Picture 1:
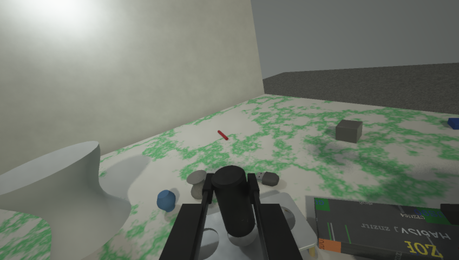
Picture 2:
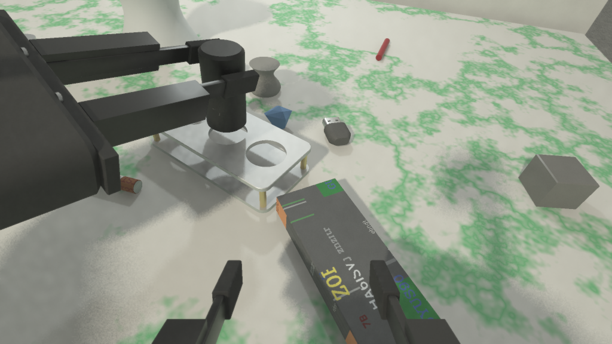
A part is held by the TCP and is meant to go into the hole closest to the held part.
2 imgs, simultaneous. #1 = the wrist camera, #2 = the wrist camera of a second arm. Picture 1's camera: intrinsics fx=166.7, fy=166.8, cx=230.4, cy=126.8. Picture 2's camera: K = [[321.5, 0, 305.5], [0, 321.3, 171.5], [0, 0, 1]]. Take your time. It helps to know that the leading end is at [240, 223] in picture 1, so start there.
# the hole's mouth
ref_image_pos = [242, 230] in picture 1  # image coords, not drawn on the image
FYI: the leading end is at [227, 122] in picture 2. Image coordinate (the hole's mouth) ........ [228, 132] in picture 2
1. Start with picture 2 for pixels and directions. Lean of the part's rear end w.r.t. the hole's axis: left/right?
right
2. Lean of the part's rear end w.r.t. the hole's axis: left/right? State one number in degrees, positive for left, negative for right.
-2
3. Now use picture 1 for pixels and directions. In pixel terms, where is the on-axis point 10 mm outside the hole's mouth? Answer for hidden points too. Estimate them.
[240, 223]
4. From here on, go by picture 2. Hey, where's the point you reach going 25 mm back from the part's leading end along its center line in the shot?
[224, 93]
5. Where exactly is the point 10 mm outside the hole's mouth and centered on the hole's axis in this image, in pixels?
[226, 122]
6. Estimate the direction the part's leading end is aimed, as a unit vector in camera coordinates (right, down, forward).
[-0.11, 0.71, 0.69]
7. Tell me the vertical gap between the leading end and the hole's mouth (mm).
9.5
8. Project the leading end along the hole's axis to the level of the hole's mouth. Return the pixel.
[228, 132]
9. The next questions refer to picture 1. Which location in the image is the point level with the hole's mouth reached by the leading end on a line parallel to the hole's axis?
[242, 230]
